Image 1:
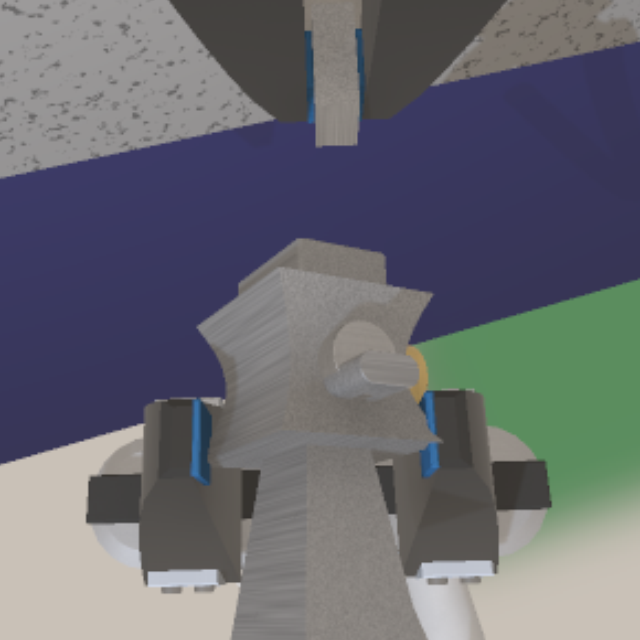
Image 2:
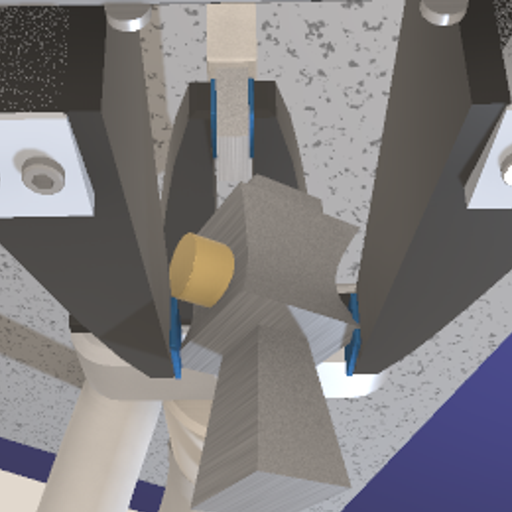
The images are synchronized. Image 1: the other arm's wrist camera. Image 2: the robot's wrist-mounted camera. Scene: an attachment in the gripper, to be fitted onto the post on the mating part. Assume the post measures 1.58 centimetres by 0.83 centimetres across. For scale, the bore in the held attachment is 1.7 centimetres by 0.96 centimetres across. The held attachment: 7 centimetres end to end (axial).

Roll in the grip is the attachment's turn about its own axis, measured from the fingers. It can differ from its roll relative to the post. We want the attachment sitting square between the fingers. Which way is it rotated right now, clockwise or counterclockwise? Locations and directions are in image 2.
Right now it's rotated clockwise, by 30°.

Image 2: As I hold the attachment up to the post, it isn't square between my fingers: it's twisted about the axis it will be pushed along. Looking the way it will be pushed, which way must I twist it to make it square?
Counterclockwise

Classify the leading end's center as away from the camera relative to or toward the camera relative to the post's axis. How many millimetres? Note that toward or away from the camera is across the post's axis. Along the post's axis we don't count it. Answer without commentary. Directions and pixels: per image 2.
Toward, 8.6 mm

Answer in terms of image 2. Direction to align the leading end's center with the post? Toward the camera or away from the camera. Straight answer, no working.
Away

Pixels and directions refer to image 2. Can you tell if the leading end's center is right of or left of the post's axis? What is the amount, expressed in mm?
Right, 6.6 mm

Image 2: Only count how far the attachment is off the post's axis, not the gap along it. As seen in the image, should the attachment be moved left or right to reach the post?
Left

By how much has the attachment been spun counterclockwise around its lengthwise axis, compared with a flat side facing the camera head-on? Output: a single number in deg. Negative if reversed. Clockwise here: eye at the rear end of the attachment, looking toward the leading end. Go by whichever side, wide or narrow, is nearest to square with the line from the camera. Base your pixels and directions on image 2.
-32

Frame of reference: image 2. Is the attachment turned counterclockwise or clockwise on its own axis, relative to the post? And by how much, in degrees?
Clockwise, 30°

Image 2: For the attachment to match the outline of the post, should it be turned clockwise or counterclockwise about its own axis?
Counterclockwise

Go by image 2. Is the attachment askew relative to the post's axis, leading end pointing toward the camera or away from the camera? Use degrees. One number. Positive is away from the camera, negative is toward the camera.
-1
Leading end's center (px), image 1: [308, 269]
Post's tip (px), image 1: [337, 126]
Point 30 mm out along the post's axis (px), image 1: [344, 271]
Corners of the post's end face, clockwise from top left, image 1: [315, 105], [360, 103], [357, 144], [315, 146]
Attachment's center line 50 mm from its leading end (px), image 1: [318, 549]
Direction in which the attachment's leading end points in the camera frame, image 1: [-0.03, -0.91, 0.42]
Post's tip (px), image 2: [233, 159]
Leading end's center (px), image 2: [260, 218]
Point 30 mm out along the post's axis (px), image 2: [234, 255]
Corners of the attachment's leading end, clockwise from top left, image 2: [255, 171], [324, 199], [265, 258], [201, 237]
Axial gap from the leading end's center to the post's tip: 26.1 mm
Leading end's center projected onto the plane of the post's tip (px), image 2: [258, 133]
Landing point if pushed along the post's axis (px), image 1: [304, 148]
